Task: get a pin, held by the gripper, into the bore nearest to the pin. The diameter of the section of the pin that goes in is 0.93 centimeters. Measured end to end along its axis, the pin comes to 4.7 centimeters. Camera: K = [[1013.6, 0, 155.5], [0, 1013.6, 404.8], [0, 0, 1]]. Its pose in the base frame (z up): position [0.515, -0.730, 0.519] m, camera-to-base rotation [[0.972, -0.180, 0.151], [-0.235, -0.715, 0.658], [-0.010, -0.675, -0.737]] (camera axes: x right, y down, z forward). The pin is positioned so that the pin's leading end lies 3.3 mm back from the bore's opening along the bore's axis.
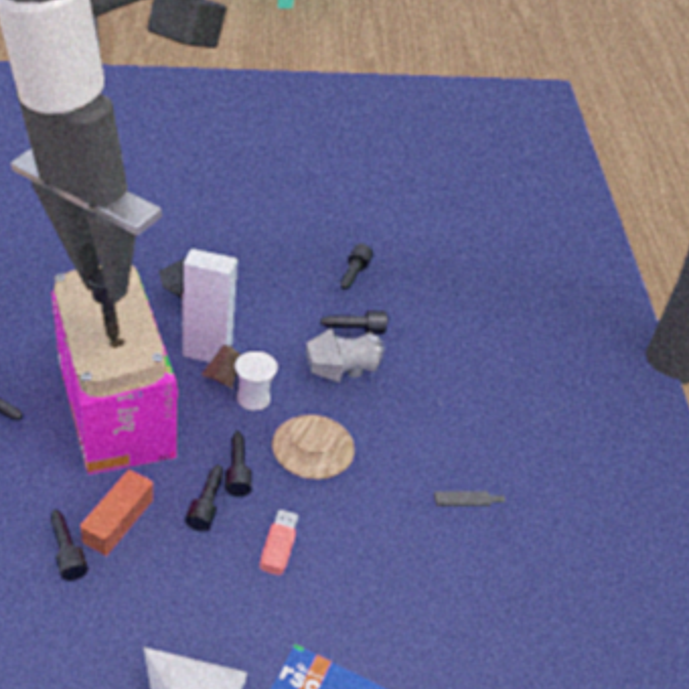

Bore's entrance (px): (116, 341)
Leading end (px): (113, 339)
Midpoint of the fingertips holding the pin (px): (106, 291)
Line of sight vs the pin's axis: 51°
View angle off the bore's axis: 45°
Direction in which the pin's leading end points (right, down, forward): [0.10, 0.72, 0.69]
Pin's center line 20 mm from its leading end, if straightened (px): (108, 316)

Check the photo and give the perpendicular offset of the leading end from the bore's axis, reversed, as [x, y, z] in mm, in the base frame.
[1.5, 0.9, 0.2]

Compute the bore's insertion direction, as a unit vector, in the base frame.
[0.12, 0.00, -0.99]

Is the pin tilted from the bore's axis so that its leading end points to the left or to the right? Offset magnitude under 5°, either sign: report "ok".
ok

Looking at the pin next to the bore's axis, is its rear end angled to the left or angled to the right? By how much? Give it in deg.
2° right

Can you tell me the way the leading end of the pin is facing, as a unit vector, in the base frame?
[0.07, -0.09, -0.99]

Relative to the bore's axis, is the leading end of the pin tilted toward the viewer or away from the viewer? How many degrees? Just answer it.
5° toward

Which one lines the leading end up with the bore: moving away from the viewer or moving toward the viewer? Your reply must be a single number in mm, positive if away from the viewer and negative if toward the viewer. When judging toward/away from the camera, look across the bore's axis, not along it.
0.9
